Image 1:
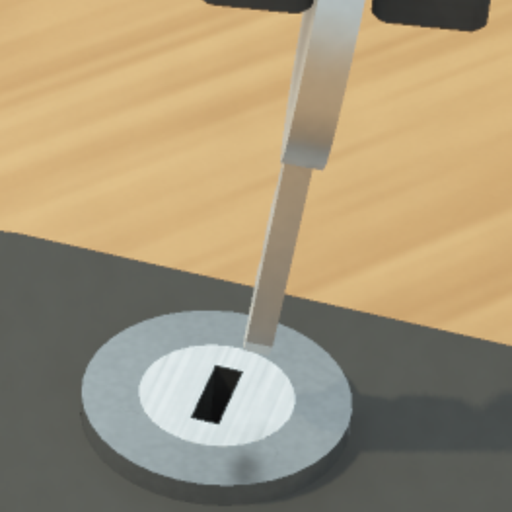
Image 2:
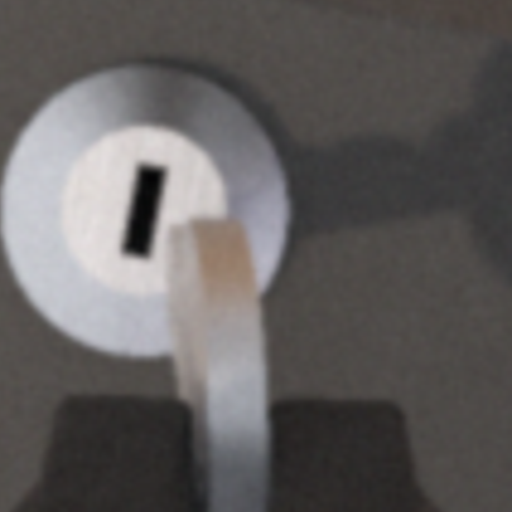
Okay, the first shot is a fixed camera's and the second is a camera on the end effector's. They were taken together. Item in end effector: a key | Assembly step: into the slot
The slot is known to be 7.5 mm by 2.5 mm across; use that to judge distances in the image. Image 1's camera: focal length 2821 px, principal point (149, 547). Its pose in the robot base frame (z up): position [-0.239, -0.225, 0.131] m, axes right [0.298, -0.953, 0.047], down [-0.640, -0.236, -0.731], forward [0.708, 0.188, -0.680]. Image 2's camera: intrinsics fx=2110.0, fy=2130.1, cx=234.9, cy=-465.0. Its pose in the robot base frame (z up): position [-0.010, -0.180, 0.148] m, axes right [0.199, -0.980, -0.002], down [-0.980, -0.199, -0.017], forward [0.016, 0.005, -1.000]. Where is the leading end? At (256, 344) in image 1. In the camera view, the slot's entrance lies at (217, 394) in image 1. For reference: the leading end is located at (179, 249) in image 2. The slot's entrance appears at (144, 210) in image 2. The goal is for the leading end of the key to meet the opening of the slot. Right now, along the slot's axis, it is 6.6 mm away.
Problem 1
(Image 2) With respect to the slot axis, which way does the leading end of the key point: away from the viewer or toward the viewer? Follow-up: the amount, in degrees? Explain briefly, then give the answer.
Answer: If it were straight, the key would be seen about 18° from end-on
It's seen about 19° from end-on
Its tail end leans 19 - 18 = 1° away from the viewer, so its leading end points toward the viewer
Answer: toward, 1°

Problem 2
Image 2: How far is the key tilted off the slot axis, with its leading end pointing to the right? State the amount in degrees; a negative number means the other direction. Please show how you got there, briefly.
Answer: Leading end at (179, 249)
30 mm back along its center line: (211, 412)
If it were straight, that would be at (165, 404)
The difference has a component of 47.1 px to the right
At about 16.01 px/mm, that's 47.1 / 16.01 = 2.9 mm
Its tail end leans asin(2.9 / 30) = 6° that way, so its leading end points to the left
Answer: -6

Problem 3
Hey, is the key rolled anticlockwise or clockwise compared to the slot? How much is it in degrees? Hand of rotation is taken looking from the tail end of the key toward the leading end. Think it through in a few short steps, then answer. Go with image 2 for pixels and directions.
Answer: Across its leading end, its midline runs from (164, 249) to (193, 249)
Matched to the slot, that would run from (165, 247) to (193, 252)
So it's rolled about 11° anticlockwise
Answer: anticlockwise, 11°

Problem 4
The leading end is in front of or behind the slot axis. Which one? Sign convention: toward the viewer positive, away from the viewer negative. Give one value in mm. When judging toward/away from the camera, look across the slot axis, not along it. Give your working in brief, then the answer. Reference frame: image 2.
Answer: Image 2: leading end at (179, 249), slot at (144, 210)
Image 1: leading end at (256, 344), slot at (217, 394)
Let g be the gap along the axis, d the offset away from image 2's camera, and s the offset to the right in image 2
s ≈ 3.1 mm
In image 2 it looks 2.4 mm out along the axis: 0.29 g + 0.96 d - 0.03 s = 2.4
In image 1 it looks 4.4 mm out along the axis: 0.77 g - 0.63 d - 0.1 s = 4.4
Solving: g = 6.6 mm, d = 0.6 mm
Answer: -0.6

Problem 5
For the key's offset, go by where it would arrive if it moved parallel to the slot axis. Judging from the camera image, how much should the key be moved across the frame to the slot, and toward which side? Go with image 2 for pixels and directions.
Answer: 3.1 mm toward the left

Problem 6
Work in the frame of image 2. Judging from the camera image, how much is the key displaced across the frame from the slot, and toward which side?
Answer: 3.1 mm toward the right
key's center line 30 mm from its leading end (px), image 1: (323, 41)
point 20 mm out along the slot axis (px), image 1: (232, 200)
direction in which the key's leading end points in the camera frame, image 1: [-0.14, 0.71, 0.69]
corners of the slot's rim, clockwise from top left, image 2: (138, 160), (169, 167), (150, 260), (119, 254)
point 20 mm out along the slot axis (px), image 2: (131, 296)
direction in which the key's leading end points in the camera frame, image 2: [-0.09, 0.00, 1.00]
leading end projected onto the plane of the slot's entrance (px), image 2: (181, 223)
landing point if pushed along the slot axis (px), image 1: (251, 405)

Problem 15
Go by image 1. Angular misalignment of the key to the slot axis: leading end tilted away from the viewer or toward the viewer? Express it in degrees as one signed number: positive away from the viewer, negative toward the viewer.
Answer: 1
